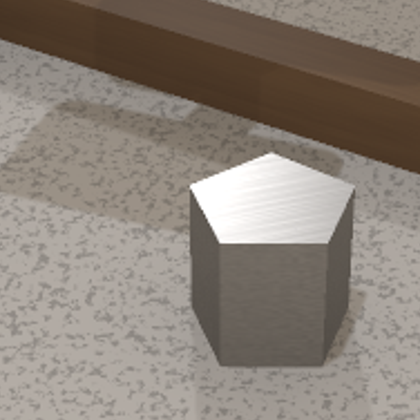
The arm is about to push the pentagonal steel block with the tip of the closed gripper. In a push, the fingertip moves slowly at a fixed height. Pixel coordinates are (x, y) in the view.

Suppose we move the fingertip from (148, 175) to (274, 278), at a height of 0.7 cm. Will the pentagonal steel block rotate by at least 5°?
Yes.

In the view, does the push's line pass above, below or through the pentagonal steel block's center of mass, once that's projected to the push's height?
Above it

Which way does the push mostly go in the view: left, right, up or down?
right
